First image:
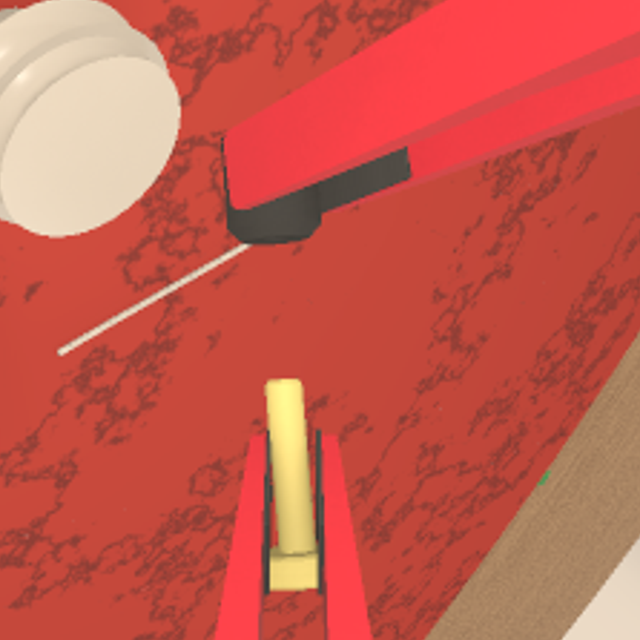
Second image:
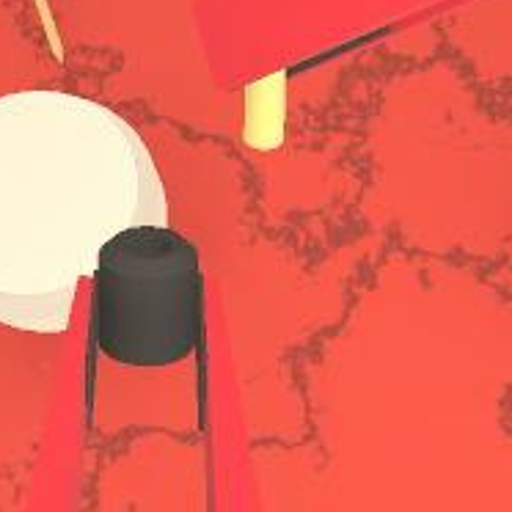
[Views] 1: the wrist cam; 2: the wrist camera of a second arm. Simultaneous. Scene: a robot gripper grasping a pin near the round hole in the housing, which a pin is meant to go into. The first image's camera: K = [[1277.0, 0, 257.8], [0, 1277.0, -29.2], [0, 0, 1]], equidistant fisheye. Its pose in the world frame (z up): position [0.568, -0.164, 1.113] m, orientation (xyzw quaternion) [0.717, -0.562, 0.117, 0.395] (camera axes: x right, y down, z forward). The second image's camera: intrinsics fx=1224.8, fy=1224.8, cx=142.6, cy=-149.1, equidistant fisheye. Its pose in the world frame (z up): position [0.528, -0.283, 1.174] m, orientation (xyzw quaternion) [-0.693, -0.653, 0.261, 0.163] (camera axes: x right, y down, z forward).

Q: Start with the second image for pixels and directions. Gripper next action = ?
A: Shift the pin 14 mm left and 15 mm away from the camera. Then guide it straight in.
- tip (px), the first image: (283, 379)
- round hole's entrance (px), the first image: (277, 239)
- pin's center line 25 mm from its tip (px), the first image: (298, 554)
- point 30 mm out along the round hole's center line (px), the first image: (292, 428)
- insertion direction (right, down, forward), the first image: [-0.08, -0.94, 0.33]
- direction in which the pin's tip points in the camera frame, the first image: [-0.08, -0.95, 0.30]
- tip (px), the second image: (263, 144)
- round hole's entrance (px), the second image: (153, 245)
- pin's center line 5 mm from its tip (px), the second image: (264, 107)
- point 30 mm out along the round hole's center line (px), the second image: (157, 51)
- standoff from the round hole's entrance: 23 mm
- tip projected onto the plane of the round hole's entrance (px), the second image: (255, 297)
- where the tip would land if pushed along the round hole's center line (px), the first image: (270, 220)
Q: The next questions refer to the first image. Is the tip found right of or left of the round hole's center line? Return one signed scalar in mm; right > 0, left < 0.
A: -1
